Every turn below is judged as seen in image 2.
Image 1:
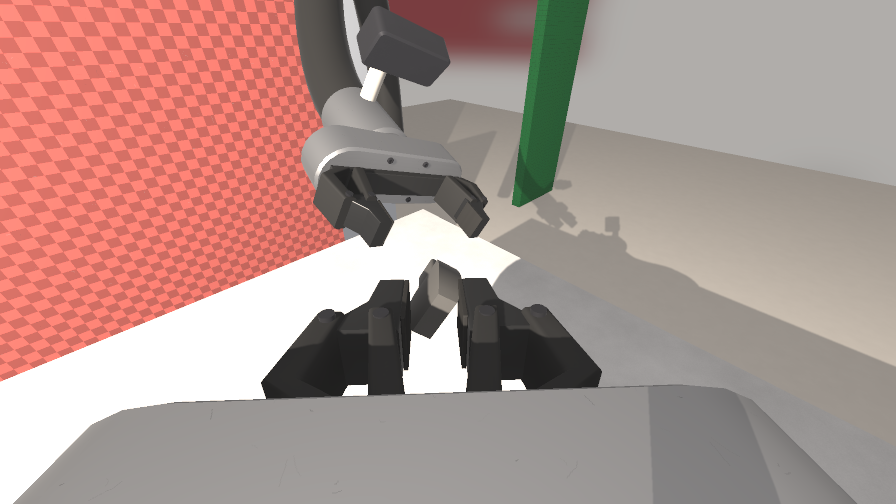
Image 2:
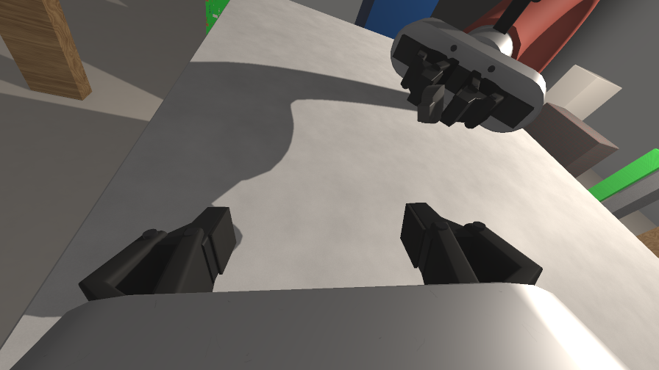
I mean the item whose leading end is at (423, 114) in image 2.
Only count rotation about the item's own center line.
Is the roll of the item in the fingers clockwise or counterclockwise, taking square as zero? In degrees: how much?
31° counterclockwise
